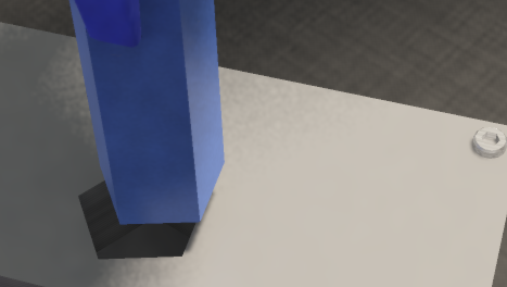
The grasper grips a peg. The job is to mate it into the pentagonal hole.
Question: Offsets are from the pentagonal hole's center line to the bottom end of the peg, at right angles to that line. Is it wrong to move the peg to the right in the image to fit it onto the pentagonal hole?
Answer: Yes

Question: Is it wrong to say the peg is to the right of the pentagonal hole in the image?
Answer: No

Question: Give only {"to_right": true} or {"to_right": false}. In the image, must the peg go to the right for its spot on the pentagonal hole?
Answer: {"to_right": false}
